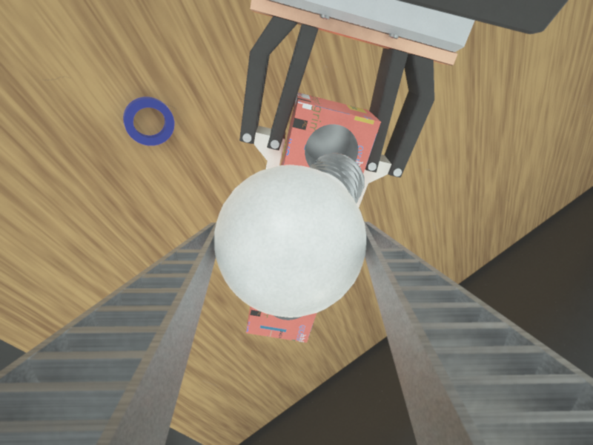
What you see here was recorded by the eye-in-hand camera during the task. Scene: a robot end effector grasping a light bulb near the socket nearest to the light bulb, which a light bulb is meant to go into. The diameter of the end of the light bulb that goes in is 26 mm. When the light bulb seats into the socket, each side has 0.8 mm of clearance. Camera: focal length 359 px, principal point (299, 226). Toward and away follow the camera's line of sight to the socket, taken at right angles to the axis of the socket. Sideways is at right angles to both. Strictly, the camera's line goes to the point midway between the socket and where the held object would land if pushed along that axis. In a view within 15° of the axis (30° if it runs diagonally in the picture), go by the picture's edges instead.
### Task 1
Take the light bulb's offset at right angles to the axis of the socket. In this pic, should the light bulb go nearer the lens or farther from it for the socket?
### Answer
Nearer

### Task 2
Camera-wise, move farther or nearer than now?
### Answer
Nearer

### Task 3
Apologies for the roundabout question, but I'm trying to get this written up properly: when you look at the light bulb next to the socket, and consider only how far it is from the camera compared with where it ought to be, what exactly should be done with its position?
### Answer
Move it closer to the camera

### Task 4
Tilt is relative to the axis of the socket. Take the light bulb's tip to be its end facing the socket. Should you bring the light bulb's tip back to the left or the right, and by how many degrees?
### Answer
The left, 21°

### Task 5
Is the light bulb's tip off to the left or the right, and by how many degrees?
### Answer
The right, 21°

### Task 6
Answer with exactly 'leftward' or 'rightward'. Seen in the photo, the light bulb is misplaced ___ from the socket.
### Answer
leftward
